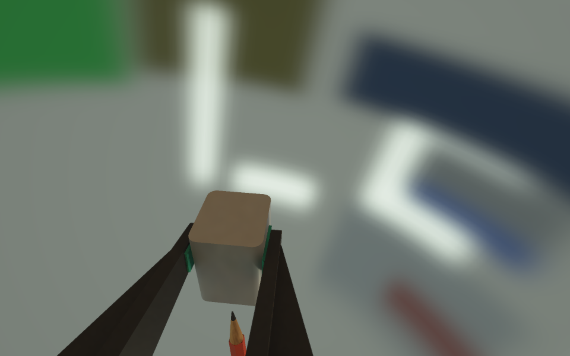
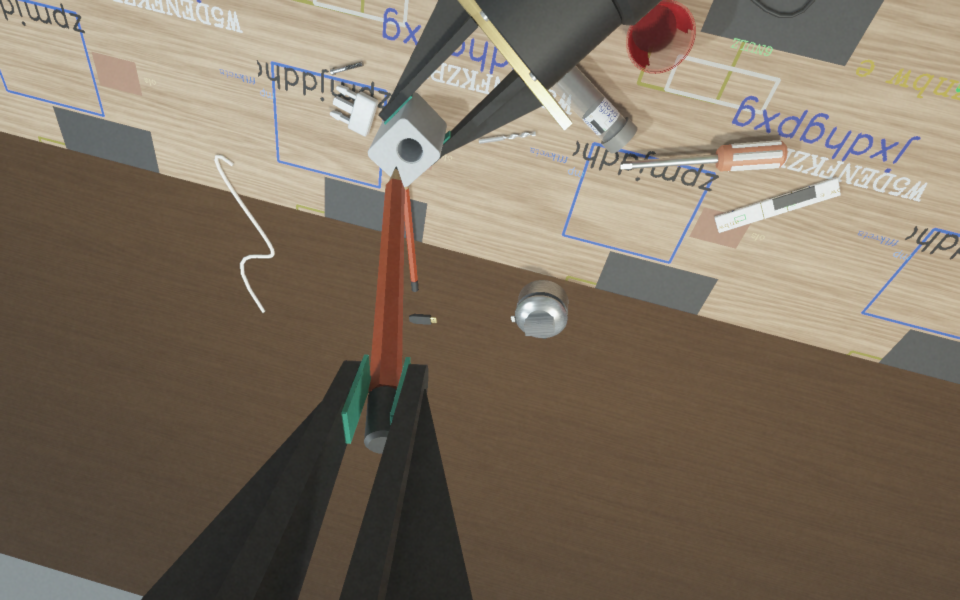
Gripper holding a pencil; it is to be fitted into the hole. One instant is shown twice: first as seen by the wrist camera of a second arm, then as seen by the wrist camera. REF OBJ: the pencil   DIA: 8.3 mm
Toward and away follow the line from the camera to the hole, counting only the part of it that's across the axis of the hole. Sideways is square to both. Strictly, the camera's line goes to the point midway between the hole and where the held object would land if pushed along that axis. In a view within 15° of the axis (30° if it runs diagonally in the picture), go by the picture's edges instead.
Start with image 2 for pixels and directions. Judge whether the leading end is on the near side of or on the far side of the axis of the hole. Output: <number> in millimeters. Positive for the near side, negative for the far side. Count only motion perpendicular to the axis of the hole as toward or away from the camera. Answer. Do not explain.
2

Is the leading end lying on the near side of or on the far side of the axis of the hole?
near side

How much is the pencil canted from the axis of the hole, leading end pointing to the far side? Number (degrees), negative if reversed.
6

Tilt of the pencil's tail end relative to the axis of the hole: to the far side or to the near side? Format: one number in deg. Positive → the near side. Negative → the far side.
6

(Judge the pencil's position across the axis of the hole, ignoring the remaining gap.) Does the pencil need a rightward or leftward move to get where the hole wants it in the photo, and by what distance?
Rightward, 3 mm

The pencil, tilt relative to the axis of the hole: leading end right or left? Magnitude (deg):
7 degrees left

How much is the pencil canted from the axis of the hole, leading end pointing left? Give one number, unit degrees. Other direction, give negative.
7

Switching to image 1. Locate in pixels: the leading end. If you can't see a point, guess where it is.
x=232, y=311

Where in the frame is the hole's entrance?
x=237, y=281

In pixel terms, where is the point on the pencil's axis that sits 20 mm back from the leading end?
x=236, y=338

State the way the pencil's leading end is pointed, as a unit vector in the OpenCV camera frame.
[-0.03, -0.89, -0.45]

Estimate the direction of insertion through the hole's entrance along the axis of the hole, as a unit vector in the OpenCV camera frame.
[0.03, -0.82, -0.57]

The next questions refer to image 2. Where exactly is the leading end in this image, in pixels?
x=396, y=167

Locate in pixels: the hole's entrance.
x=410, y=150

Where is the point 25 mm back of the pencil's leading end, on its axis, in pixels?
x=395, y=192

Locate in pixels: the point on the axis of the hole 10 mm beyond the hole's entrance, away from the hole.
x=406, y=160

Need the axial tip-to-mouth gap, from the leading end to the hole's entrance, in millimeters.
24

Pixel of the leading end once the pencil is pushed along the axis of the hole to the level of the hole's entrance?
x=404, y=144

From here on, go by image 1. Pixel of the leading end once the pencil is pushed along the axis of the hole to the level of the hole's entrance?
x=228, y=281
